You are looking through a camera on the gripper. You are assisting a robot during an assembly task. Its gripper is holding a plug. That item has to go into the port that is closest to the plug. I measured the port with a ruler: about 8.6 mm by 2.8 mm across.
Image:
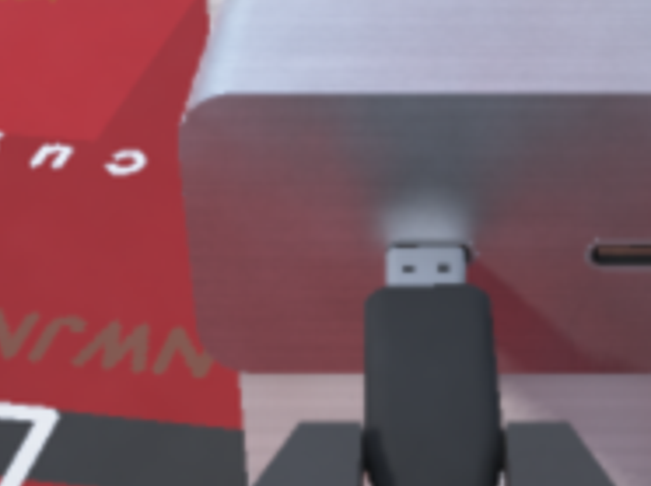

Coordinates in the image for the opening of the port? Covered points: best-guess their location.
(431, 254)

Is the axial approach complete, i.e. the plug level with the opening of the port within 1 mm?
Yes

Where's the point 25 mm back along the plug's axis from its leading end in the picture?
(434, 453)

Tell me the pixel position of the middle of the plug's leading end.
(424, 253)

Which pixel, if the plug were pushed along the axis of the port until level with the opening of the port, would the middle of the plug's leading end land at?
(424, 251)

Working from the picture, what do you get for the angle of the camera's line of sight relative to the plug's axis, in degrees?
46.7°

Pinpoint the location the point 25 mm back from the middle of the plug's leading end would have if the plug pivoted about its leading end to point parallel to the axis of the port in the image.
(423, 419)

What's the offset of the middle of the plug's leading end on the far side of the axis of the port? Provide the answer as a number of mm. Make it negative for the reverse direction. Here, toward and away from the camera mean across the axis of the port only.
-0.4

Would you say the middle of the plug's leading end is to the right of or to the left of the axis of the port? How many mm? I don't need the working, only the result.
Left, 0.7 mm

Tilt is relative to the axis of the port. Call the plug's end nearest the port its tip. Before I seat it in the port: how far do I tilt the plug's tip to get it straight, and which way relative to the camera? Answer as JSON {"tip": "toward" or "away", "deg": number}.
{"tip": "away", "deg": 10.5}

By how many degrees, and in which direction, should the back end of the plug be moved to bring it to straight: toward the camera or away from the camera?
10.5°, toward the camera

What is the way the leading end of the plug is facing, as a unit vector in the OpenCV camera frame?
[-0.04, -0.62, 0.78]

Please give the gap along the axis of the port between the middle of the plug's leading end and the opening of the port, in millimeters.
0.4 mm
